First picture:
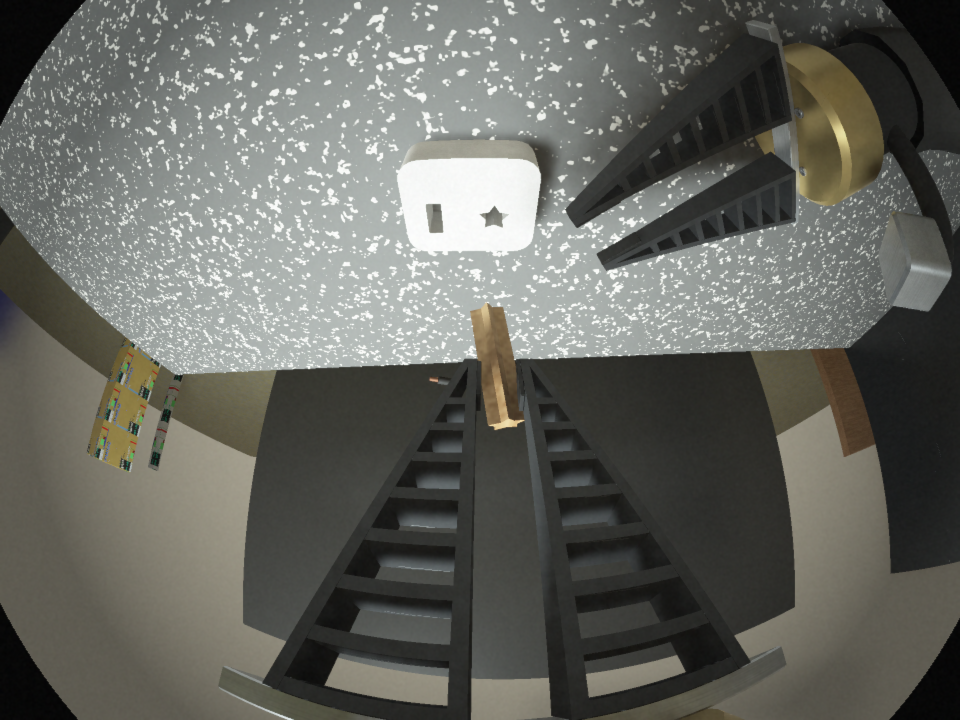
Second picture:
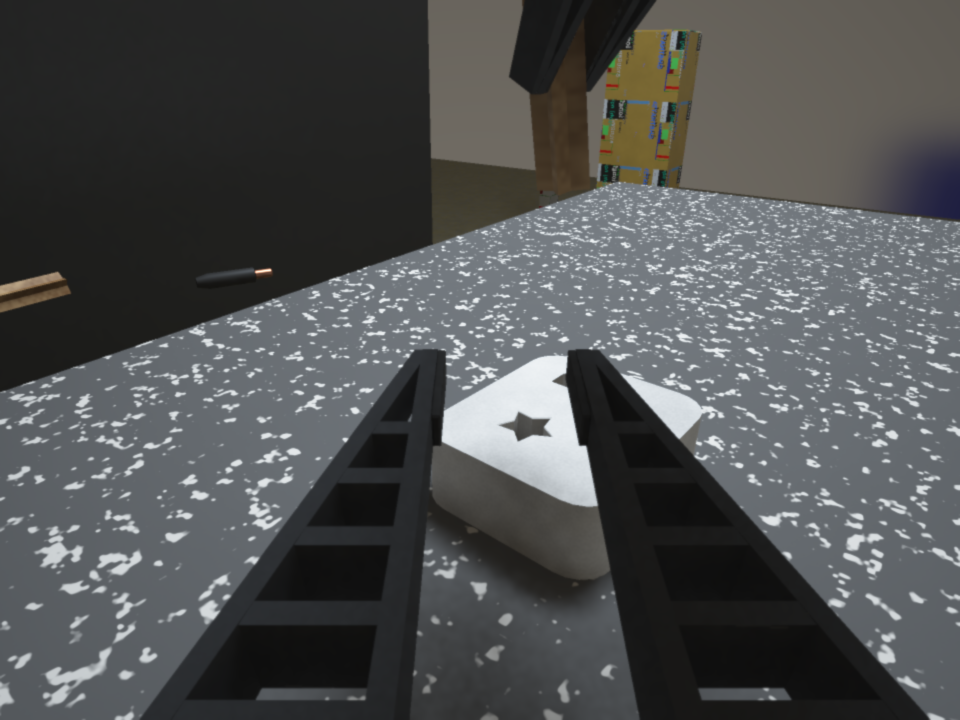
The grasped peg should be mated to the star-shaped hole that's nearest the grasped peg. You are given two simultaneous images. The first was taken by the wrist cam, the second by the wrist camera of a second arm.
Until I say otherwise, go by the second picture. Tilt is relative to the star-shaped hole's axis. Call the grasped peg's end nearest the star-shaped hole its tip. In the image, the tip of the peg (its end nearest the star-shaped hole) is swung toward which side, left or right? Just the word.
right

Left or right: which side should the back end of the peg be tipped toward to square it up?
Right

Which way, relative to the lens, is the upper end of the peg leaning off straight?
Toward the lens

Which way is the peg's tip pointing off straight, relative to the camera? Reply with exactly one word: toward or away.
away

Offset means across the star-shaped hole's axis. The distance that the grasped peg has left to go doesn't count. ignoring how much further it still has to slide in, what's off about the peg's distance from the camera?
it's too far

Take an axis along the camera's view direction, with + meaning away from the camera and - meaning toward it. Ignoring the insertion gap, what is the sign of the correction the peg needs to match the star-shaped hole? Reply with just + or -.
-

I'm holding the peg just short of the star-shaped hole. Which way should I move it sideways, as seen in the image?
Left.

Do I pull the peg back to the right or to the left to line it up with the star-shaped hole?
left
